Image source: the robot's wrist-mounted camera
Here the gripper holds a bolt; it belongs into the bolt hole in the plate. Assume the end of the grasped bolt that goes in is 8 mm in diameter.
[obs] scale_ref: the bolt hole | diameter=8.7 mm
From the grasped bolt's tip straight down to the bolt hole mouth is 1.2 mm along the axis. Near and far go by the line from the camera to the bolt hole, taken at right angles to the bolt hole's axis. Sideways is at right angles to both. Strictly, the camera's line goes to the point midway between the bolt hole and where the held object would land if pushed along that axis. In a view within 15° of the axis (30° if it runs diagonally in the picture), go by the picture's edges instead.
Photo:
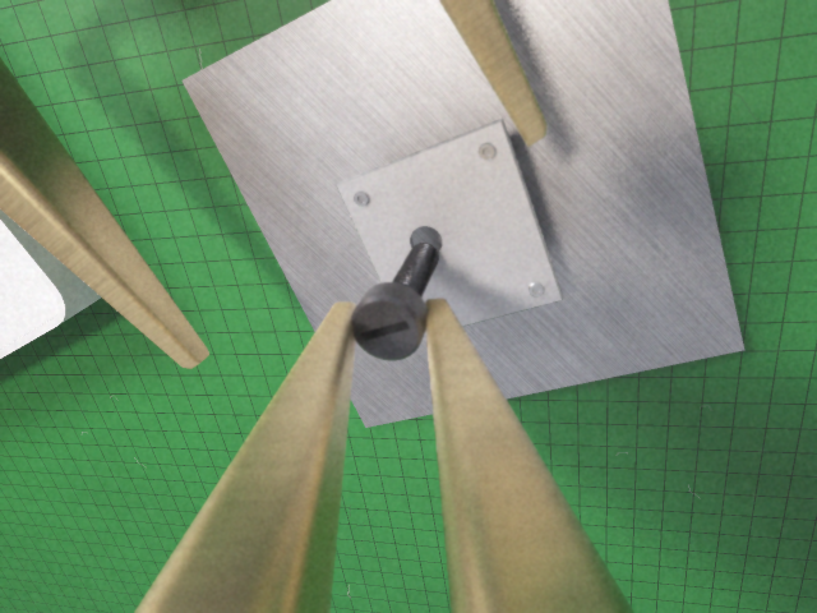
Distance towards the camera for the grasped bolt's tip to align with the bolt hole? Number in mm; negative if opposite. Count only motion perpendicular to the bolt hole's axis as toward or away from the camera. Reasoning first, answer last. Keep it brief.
Tip at (424, 255), bolt hole at (426, 242)
Gap along the axis ≈ 1.2 mm
Pushed straight in, it lands at (425, 254)
Its miss has a component of 10.9 px away from the camera
Scale that way ≈ 3.49 px/mm
Offset = 10.9 / 3.49 = 3.1 mm
Answer: 3.1
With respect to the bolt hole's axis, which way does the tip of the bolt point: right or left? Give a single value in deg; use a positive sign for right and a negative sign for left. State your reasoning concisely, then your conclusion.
Tip at (424, 255)
30 mm back along its center line: (397, 308)
If it were straight, that would be at (397, 308)
The difference has a component of 0.0 px left
At about 4.62 px/mm, that's 0.0 / 4.62 = 0.0 mm
Its rear end leans asin(0.0 / 30) = 0° that way
Answer: 0
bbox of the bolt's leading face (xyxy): [410, 242, 439, 269]
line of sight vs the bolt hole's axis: 24°
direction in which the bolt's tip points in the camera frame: [0.22, -0.45, 0.86]
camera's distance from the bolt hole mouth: 15.0 cm
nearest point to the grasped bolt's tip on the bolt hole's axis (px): (425, 243)
